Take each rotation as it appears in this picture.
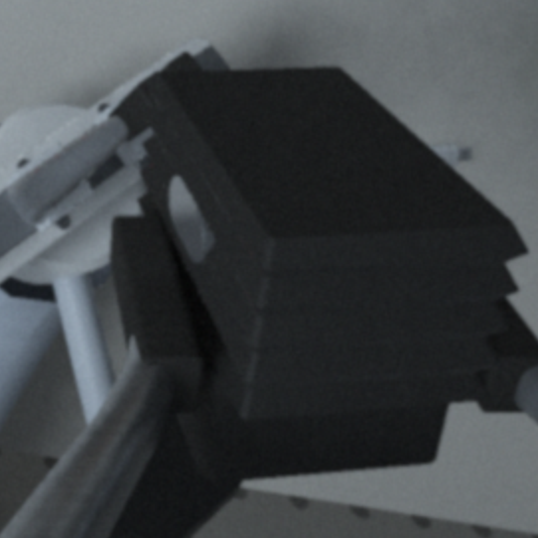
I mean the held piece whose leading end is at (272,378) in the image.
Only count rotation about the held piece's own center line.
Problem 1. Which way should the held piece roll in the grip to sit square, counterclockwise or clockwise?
Clockwise
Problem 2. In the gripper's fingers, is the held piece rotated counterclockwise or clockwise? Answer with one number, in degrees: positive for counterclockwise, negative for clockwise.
7
